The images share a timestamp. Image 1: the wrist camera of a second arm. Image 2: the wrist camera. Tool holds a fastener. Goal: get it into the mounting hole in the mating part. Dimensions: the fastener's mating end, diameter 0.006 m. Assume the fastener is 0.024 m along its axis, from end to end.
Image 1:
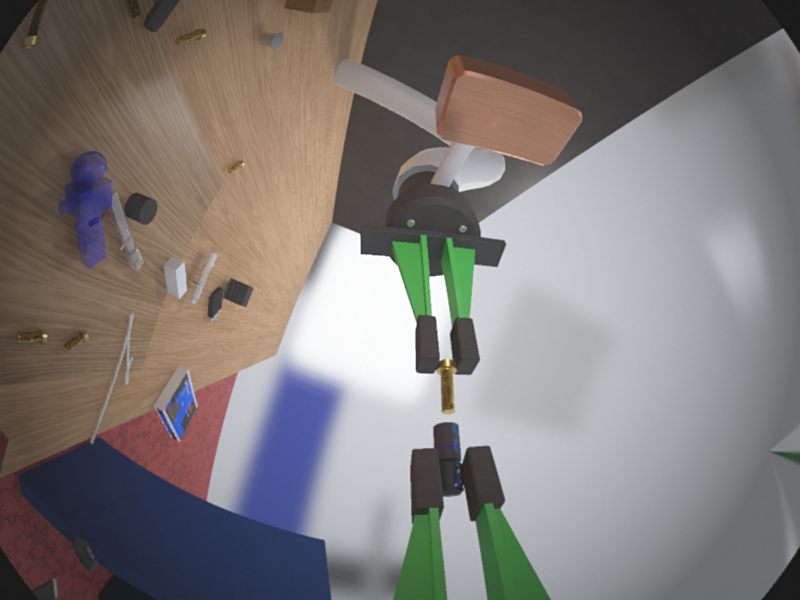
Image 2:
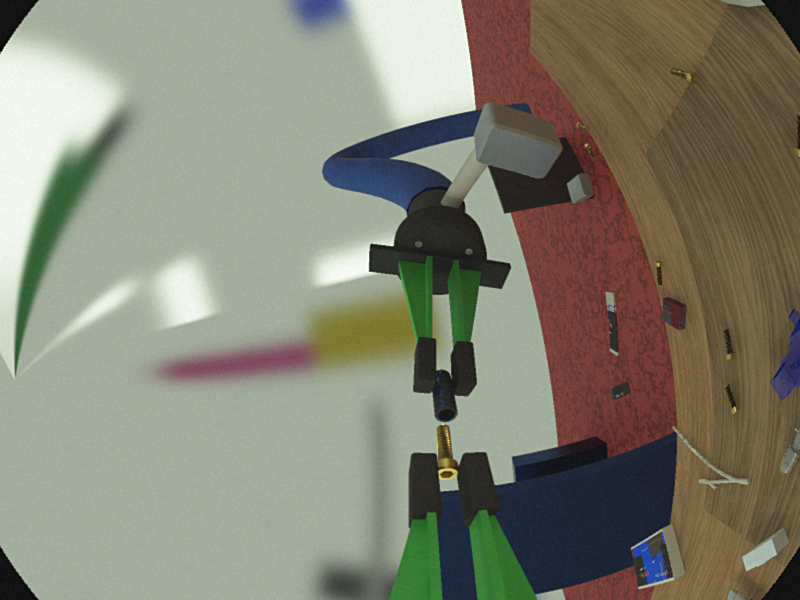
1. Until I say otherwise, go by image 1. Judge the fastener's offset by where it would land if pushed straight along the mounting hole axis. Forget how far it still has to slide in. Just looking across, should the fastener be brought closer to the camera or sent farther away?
closer
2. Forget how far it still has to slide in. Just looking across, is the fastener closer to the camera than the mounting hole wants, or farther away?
farther away
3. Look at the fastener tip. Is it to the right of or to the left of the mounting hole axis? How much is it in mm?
1.4 mm right
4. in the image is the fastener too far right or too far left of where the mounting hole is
too far right
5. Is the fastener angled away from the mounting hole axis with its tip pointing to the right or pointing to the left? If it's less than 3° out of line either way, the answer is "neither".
neither
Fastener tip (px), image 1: (448, 412)
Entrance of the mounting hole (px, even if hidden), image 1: (445, 426)
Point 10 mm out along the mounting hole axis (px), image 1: (444, 404)
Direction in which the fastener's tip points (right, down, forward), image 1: [-0.04, 0.73, -0.69]
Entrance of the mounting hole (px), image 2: (446, 414)
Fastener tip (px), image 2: (442, 428)
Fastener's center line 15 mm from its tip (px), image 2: (445, 455)
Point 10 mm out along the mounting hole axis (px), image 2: (448, 431)
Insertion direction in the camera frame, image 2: [0.02, -0.39, 0.92]
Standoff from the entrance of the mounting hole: 6.9 mm
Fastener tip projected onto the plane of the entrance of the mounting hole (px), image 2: (441, 417)
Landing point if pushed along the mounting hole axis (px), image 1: (449, 427)
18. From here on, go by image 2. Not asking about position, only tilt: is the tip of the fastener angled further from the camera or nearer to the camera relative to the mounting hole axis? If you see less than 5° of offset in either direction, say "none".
none
